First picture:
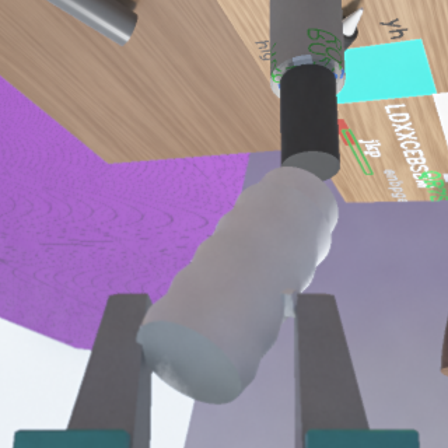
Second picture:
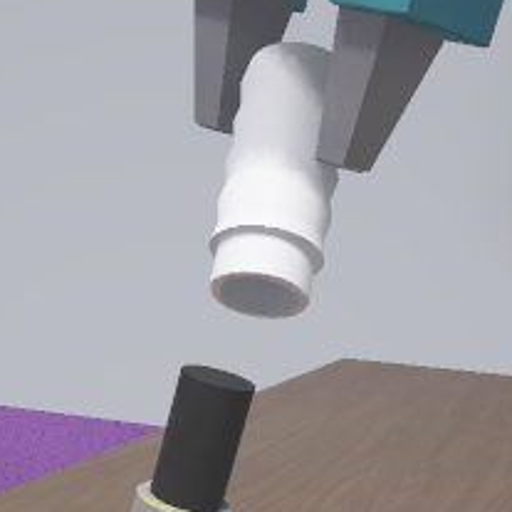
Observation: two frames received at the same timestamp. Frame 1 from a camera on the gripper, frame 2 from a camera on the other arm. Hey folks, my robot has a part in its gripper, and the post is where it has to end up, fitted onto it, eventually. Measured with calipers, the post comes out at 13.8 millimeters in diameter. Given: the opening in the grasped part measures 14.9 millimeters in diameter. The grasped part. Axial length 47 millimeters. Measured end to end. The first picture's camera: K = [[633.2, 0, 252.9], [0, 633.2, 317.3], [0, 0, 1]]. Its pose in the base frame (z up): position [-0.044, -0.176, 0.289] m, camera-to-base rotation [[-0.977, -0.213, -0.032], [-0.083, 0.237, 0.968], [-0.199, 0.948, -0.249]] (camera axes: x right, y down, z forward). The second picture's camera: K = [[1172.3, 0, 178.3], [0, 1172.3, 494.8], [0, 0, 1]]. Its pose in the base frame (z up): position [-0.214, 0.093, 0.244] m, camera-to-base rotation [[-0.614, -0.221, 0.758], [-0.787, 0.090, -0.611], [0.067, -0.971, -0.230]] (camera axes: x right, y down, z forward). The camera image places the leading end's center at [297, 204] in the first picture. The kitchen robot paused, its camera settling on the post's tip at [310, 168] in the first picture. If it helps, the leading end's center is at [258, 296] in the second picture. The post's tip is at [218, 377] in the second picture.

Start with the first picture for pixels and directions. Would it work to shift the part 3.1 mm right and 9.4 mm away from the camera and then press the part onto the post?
Not yet. Tilt the part's rear end 23° right and 26° away from the camera, pivoting on its leading end. Then make that move, and guide it straight on.

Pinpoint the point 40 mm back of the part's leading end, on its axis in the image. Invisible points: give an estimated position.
[208, 333]

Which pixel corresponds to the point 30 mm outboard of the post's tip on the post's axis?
[314, 288]

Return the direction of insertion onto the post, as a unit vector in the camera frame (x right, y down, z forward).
[0.00, -0.95, 0.32]

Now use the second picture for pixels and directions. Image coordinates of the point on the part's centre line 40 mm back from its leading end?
[293, 108]

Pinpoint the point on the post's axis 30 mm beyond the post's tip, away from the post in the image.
[263, 211]

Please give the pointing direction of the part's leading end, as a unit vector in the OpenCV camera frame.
[-0.18, 0.95, -0.26]

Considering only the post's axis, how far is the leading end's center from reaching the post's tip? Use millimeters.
14.3 mm

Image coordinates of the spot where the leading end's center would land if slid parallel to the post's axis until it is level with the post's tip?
[238, 371]

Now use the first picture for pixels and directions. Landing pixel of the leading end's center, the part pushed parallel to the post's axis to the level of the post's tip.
[296, 145]
